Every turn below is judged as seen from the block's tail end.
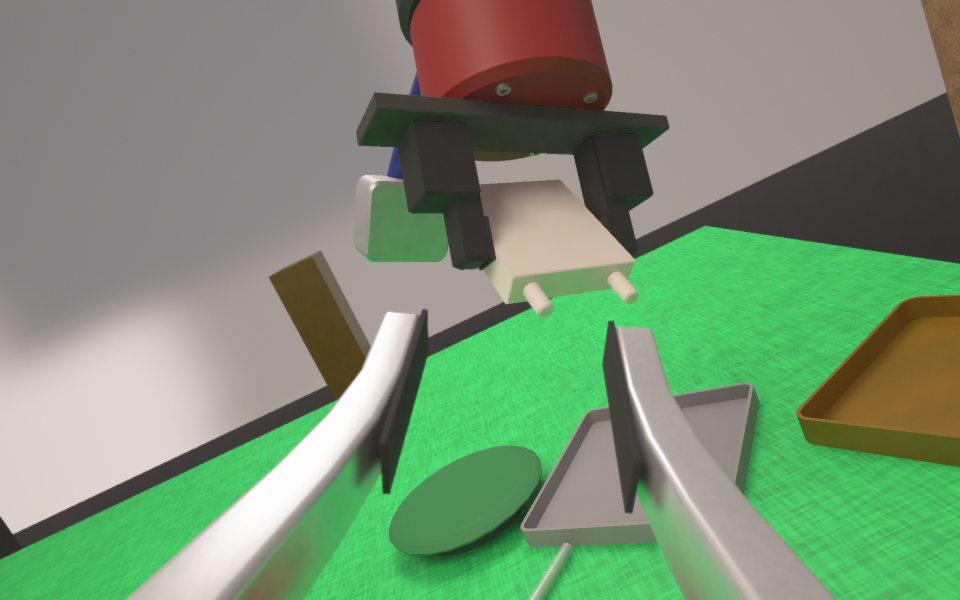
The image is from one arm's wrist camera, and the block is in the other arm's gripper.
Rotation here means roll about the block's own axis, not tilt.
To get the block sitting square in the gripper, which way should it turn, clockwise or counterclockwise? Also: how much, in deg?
Counterclockwise, 4.1 deg
